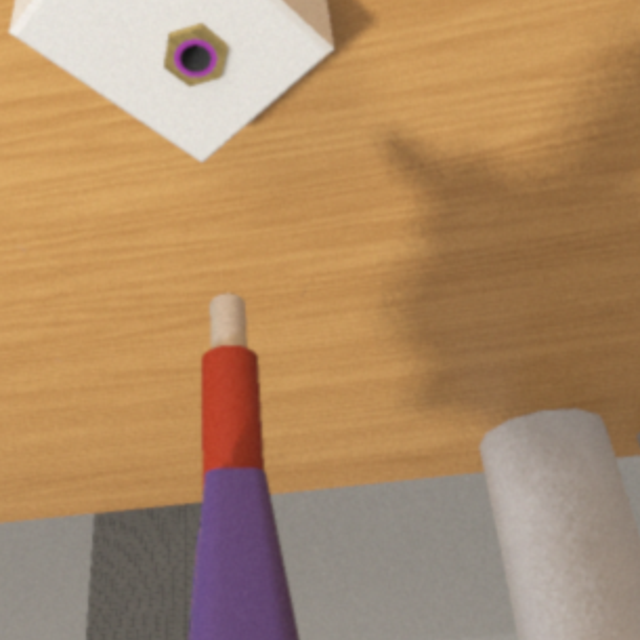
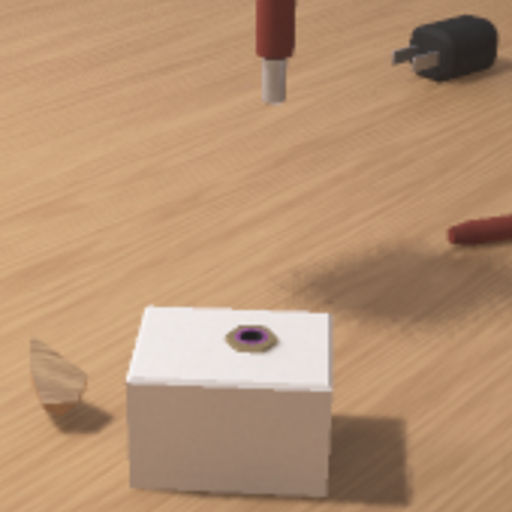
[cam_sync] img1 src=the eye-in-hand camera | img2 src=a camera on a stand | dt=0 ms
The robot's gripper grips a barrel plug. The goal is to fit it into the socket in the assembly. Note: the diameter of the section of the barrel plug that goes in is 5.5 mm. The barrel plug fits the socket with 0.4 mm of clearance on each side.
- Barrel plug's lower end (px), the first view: (227, 300)
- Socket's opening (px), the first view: (195, 58)
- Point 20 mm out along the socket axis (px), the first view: (196, 129)
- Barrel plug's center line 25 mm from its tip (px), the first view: (232, 446)
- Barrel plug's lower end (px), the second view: (273, 102)
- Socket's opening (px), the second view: (251, 336)
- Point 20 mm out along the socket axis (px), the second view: (253, 262)
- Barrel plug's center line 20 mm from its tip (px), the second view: (276, 11)
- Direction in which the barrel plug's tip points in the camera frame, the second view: [-0.01, 0.84, 0.55]
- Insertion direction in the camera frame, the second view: [-0.01, 0.84, 0.55]
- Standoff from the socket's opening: 58 mm
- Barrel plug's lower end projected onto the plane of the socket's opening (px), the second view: (267, 331)
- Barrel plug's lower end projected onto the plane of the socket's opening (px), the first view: (219, 60)

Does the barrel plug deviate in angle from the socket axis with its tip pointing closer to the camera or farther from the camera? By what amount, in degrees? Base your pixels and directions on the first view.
0.0 degrees
